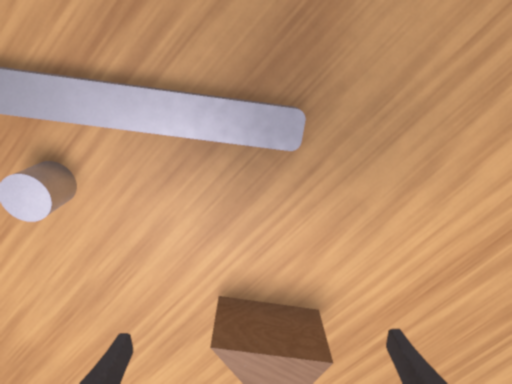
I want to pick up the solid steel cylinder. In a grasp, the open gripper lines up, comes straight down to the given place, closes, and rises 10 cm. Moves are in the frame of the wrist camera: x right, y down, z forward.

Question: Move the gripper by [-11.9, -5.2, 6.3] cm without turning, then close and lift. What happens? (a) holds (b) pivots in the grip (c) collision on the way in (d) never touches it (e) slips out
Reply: a
